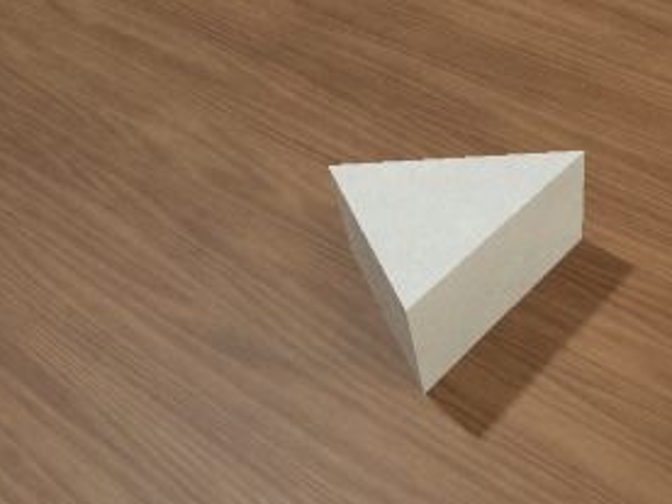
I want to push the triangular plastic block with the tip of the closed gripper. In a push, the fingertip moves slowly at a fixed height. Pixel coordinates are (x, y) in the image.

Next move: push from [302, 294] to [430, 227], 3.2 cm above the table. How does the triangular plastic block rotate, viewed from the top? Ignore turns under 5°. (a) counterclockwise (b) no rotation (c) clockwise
b
